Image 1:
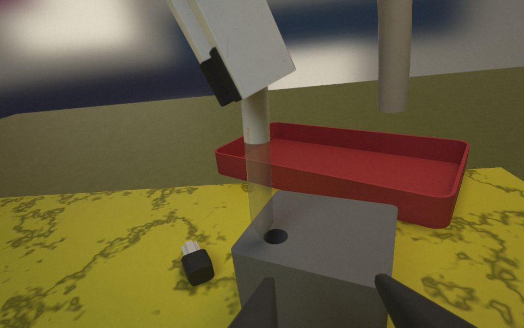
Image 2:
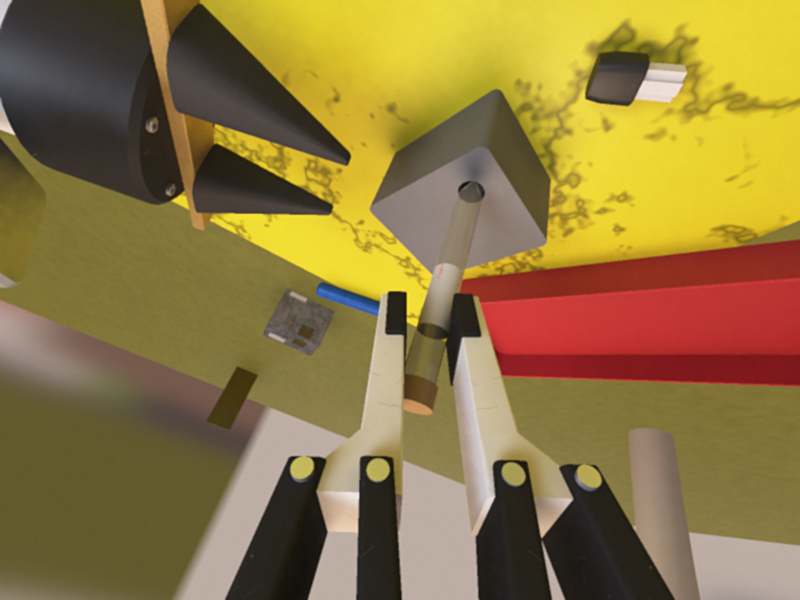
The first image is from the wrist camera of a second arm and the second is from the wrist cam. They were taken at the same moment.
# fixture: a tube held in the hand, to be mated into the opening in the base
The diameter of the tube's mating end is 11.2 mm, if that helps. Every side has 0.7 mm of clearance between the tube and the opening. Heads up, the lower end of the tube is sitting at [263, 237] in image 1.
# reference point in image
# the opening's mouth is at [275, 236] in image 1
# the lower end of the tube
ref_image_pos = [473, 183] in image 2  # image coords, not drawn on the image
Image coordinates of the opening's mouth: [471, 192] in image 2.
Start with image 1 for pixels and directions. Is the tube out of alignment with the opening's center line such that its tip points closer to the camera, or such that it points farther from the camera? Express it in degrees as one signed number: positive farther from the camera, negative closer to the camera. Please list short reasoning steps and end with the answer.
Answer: If it were straight, the tube would be seen about 53° from end-on
It's seen about 53° from end-on
Its tail end leans 53 - 53 = 0°
Final answer: 0
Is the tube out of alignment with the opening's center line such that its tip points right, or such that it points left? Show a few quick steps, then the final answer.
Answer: Tip at [263, 237]
50 mm back along its center line: [257, 142]
If it were straight, that would be at [251, 143]
The difference has a component of 5.6 px right
At about 2.3 px/mm, that's 5.6 / 2.3 = 2.4 mm
Its tail end leans asin(2.4 / 50) = 3° that way, so its tip points left
Final answer: left
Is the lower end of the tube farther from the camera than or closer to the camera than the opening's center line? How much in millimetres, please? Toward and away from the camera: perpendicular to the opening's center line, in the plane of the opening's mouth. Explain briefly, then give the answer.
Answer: Image 1: tip at [263, 237], opening at [275, 236]
Image 2: tip at [473, 183], opening at [471, 192]
Let g be the gap along the axis, d the offset away from image 1's camera, and s the offset to the right in image 1
s ≈ -6.3 mm
In image 1 it looks 0.2 mm out along the axis: 0.8 g + 0.6 d + 0.02 s = 0.2
In image 2 it looks 0.1 mm across the axis (right is positive): 0.94 d - 0.33 s = 0.1
Solving: g = 2.0 mm, d = -2.1 mm
Final answer: closer, 2.1 mm
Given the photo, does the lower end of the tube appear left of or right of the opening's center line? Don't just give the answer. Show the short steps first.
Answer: Tip at [263, 237], opening at [275, 236]
Gap along the axis ≈ 2.0 mm
Pushed straight in, it lands at [263, 240]
Its miss has a component of 12.5 px left
Scale that way ≈ 1.97 px/mm
Offset = 12.5 / 1.97 = 6.3 mm
Final answer: left
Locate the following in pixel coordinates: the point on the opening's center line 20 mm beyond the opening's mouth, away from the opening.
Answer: [272, 202]
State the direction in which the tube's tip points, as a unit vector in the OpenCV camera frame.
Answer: [0.06, 0.92, 0.40]
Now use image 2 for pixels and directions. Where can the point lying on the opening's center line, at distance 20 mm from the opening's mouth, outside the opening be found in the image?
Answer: [463, 221]
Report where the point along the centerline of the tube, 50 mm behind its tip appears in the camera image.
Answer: [449, 270]
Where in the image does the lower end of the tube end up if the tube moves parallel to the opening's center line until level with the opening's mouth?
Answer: [474, 180]
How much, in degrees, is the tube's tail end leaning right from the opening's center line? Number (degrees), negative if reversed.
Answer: -1
